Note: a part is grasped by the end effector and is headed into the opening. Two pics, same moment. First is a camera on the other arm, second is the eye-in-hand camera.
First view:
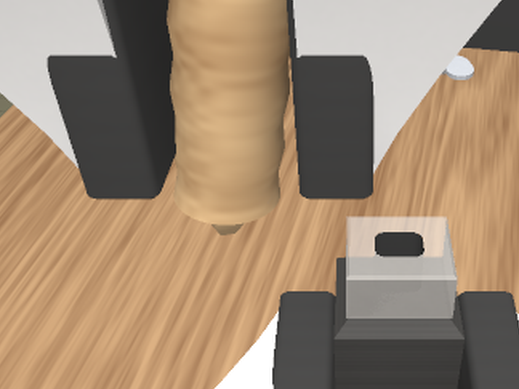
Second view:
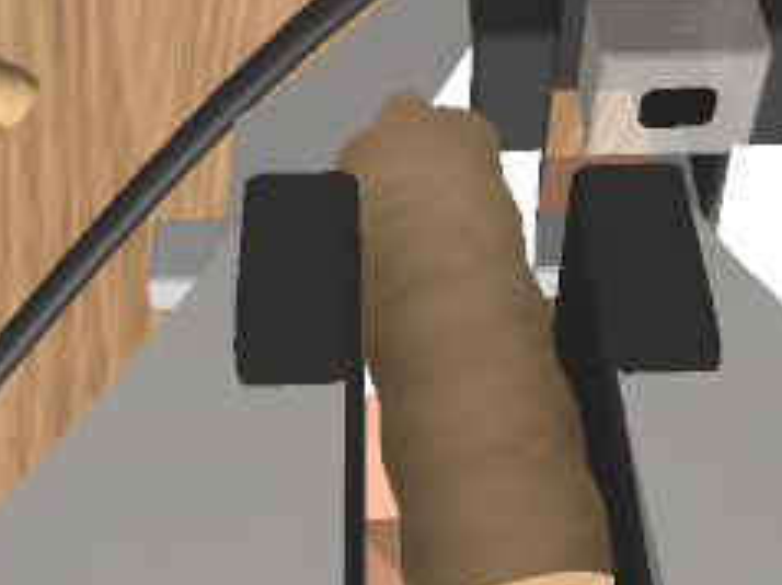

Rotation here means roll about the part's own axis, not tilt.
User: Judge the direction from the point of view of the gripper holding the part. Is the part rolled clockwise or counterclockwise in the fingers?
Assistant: Counterclockwise
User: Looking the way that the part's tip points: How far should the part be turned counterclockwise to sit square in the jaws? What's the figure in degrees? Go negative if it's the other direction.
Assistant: -23
